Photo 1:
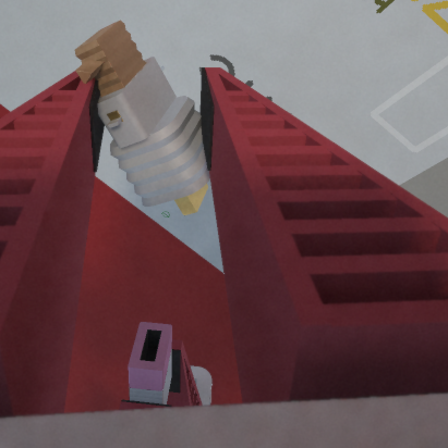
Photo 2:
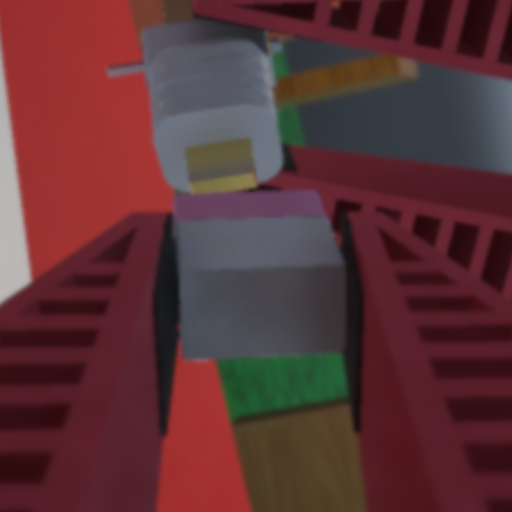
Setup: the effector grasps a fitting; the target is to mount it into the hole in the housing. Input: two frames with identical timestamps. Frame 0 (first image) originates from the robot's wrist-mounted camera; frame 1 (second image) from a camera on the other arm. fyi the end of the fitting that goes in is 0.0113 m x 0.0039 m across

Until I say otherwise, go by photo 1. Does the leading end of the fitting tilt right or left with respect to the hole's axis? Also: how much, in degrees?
Right, 29.0°

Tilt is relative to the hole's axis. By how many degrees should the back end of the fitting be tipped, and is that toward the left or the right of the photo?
29.0°, toward the right.

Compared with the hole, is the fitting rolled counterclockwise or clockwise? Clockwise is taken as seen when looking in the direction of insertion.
Clockwise

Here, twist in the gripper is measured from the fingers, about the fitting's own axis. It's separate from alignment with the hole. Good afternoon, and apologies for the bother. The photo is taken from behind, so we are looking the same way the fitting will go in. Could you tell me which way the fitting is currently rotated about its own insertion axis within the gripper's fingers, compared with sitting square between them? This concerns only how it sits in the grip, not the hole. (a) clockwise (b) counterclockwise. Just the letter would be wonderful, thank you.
a

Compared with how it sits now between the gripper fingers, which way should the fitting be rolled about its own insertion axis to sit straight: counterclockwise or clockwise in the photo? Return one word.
counterclockwise

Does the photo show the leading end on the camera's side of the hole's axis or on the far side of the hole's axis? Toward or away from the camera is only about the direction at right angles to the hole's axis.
Camera's side

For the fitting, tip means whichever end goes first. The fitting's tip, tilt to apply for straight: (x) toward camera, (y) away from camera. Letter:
y

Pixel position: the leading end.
[196, 201]

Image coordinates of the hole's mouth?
[151, 345]

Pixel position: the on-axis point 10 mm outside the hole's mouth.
[150, 321]

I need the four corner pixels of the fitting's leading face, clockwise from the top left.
[196, 191], [208, 187], [197, 212], [184, 215]

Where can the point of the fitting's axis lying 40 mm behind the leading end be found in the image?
[116, 65]

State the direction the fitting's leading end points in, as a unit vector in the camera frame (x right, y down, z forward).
[0.45, 0.81, 0.37]

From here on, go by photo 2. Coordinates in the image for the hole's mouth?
[246, 232]

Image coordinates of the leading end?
[223, 184]

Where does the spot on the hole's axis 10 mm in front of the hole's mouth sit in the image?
[240, 204]

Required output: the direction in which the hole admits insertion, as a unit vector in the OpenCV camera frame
[0.17, 0.47, -0.87]

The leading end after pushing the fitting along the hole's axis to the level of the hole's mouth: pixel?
[249, 321]

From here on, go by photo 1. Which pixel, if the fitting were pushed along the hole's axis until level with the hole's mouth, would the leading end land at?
[191, 349]
